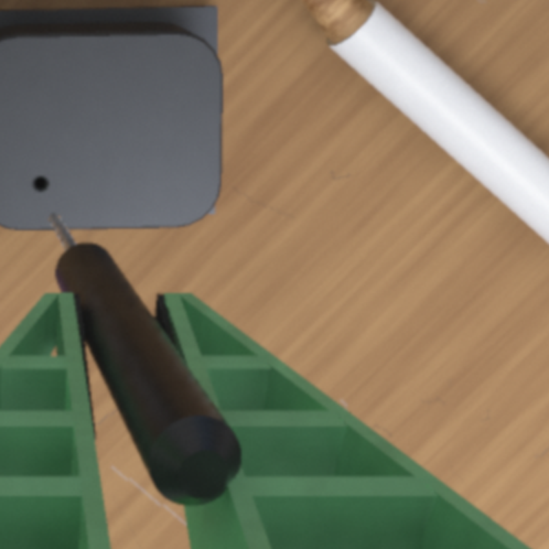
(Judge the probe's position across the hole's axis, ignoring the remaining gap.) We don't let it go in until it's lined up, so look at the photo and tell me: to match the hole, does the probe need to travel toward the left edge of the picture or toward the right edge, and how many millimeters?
Toward the left edge, 1.0 mm
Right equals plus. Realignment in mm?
-1.0 mm
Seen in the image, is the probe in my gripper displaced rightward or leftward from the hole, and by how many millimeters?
Rightward, 1.0 mm
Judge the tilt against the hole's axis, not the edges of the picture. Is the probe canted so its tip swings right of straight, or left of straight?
Left
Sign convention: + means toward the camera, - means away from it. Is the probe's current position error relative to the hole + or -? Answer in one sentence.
The error is +.
